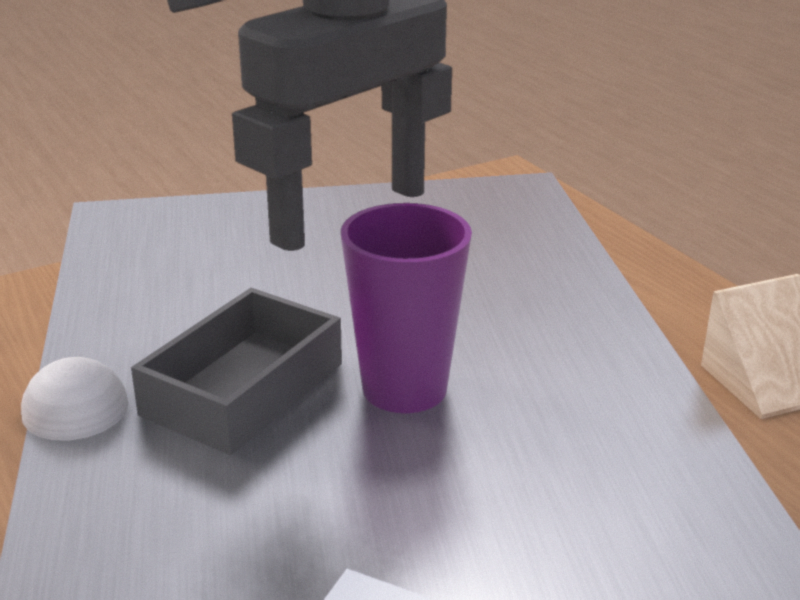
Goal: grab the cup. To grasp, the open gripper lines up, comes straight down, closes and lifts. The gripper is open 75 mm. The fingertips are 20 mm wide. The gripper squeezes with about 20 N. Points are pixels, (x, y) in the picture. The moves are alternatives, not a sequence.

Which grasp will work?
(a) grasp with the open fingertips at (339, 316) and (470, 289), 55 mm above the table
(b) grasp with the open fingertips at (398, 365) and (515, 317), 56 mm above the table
(a)
